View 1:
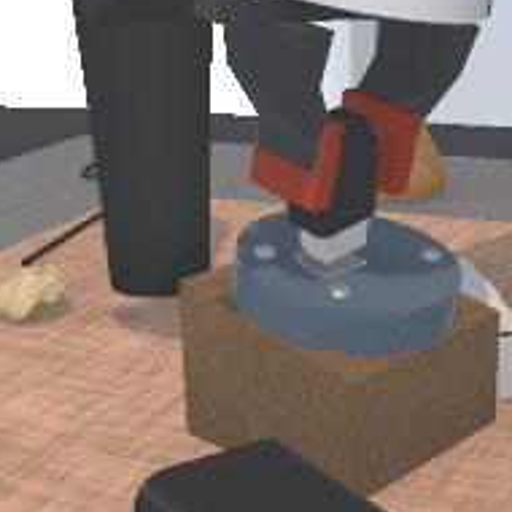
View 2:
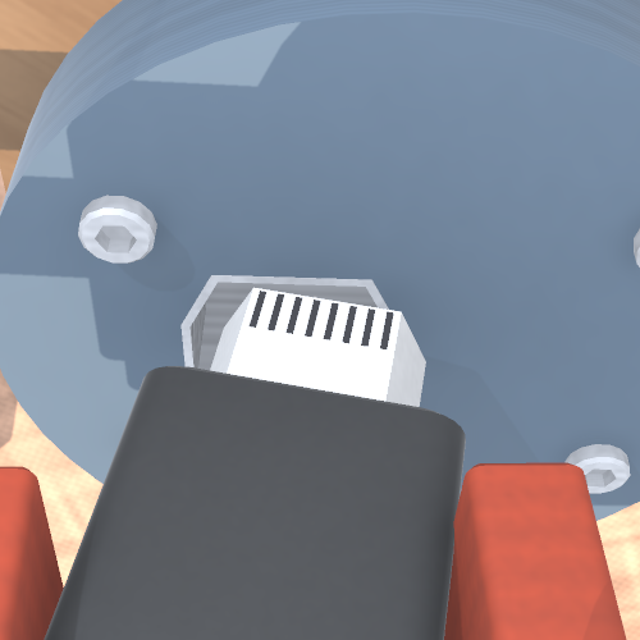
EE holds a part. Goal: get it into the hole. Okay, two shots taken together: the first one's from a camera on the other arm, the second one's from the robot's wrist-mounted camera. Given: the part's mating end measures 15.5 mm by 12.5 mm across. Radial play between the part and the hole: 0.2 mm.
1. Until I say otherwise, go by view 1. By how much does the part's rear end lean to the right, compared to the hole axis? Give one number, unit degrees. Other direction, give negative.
-5.5
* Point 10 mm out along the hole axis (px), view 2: (286, 443)
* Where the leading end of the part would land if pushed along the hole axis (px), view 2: (324, 324)

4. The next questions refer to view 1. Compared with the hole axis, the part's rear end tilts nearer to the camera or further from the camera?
Nearer
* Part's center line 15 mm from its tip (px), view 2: (283, 521)

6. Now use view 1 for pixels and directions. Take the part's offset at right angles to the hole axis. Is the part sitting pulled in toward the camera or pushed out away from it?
Pushed out away from the camera, 3 mm.

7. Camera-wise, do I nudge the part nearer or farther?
nearer
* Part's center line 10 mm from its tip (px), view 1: (331, 214)
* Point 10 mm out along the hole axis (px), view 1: (333, 227)
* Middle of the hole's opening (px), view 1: (328, 260)
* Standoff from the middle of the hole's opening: 3 mm
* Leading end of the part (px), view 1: (330, 245)
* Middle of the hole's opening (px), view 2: (291, 340)
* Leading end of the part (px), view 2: (323, 352)

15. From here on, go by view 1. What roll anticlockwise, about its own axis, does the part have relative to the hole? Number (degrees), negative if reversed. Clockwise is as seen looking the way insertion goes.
-1.2
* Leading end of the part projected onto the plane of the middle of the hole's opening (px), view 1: (329, 255)
